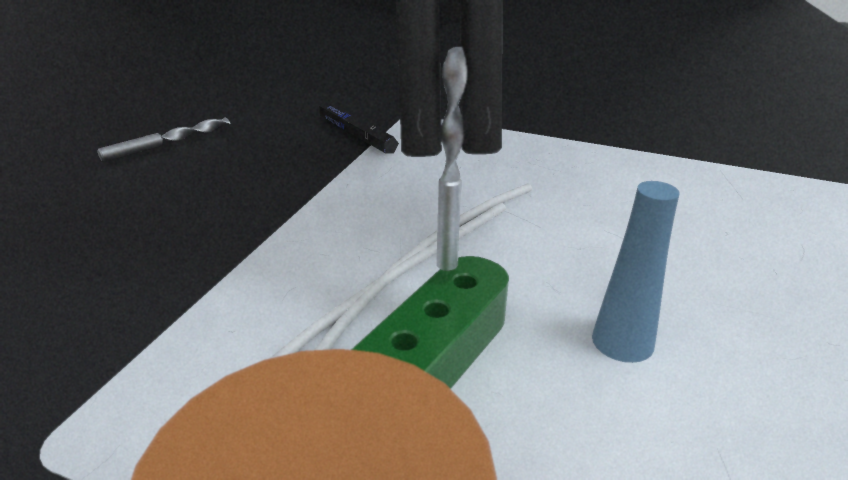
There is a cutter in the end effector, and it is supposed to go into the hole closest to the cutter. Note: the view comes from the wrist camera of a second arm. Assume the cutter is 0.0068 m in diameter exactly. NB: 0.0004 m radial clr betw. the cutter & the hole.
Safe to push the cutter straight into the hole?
No. Move the cutter 6.1 mm right and 0.6 mm to the far side. Then guide it straight in.
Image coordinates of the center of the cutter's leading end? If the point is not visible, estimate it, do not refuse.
[446, 266]
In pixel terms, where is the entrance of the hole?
[464, 280]
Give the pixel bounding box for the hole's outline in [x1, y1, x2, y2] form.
[453, 273, 476, 287]
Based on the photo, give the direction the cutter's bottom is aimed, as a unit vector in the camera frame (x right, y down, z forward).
[-0.01, 0.86, 0.52]
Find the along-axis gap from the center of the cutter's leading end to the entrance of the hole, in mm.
5.8
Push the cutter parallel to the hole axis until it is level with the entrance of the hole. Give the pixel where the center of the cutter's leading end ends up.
[446, 280]
